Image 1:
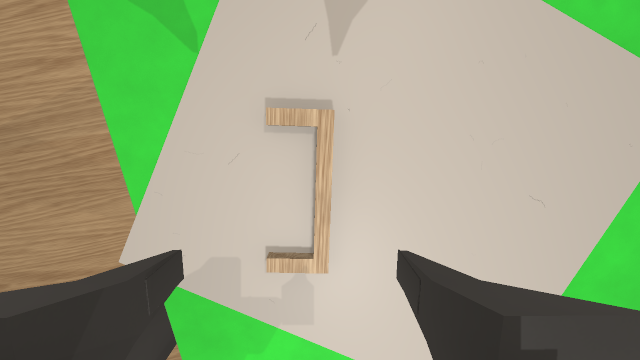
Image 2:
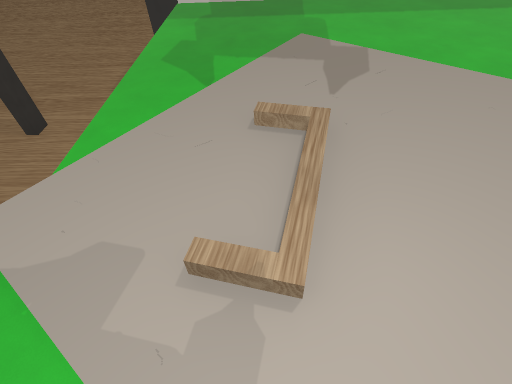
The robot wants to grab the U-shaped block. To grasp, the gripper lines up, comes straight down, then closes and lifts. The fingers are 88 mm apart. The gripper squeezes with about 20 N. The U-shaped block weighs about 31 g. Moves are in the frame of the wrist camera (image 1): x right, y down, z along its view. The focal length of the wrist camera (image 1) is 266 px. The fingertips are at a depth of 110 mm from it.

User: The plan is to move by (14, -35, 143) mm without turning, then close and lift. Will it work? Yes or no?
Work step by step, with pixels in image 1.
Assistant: Open fingertips: (275, 179) and (368, 179)
Their height above the table: 11 mm
Way in: clear.
The fingers overlap it by 3 mm from their tips.
Width at the pads: 14 mm
Once gripped, the pads press on it head-on.
Weight: about 31 g
Center of mass: (311, 194), 19 mm horizontally from the middle of where it's gripped
The pads can hold that.
Answer: Yes
